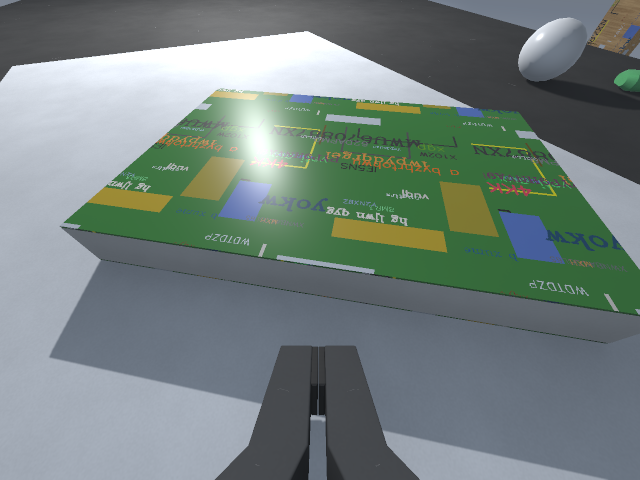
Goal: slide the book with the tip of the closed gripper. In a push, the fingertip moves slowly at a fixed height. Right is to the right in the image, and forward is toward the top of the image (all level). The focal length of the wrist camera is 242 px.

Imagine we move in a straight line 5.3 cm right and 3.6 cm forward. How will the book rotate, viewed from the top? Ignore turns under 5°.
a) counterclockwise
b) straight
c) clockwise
a

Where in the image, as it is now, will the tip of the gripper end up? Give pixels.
(447, 264)

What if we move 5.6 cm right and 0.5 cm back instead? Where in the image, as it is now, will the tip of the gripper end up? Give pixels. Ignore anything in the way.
(501, 378)

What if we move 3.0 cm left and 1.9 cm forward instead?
(235, 303)
